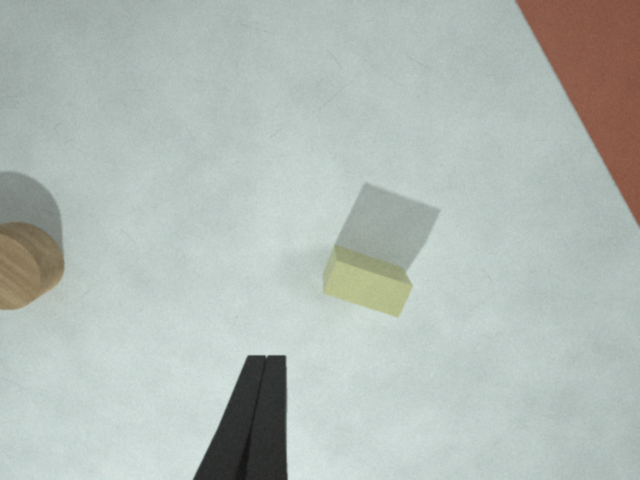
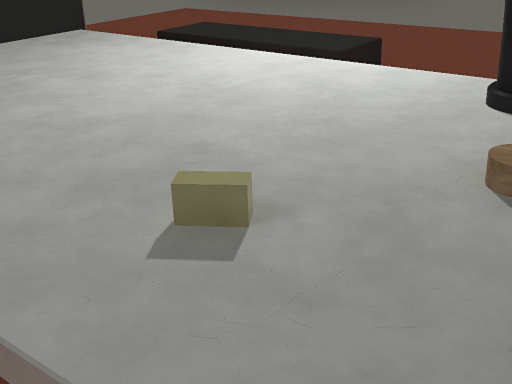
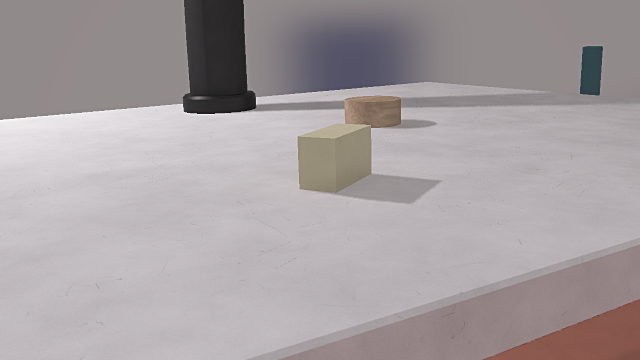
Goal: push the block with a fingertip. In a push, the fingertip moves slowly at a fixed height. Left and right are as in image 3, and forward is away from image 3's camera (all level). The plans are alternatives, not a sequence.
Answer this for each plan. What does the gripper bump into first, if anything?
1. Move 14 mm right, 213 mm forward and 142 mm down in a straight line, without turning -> The cylinder
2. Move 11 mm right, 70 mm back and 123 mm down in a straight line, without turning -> Nothing
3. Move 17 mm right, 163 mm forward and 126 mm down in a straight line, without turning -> Nothing
